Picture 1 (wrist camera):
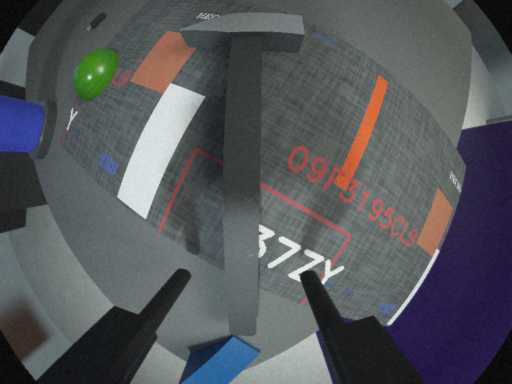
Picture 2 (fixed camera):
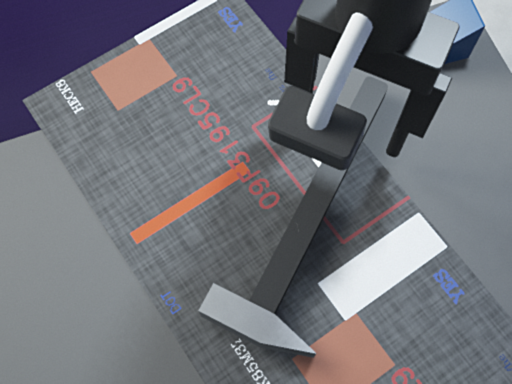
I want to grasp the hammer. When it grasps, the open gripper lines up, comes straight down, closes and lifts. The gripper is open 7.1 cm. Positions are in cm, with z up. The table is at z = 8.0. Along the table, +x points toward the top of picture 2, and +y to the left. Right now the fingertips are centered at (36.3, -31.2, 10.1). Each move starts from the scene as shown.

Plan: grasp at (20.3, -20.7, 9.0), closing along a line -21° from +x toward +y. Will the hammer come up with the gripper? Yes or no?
Yes

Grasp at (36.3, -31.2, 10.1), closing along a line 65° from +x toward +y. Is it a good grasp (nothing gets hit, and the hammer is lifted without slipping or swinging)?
No

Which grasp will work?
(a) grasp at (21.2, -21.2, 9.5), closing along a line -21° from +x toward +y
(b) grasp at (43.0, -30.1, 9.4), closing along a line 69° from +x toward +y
(a)

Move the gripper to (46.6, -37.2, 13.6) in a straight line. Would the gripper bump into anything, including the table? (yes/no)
no

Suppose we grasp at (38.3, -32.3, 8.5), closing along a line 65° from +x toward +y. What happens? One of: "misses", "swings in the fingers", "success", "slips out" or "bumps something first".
swings in the fingers

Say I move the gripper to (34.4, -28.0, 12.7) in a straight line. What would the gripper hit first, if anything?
Nothing
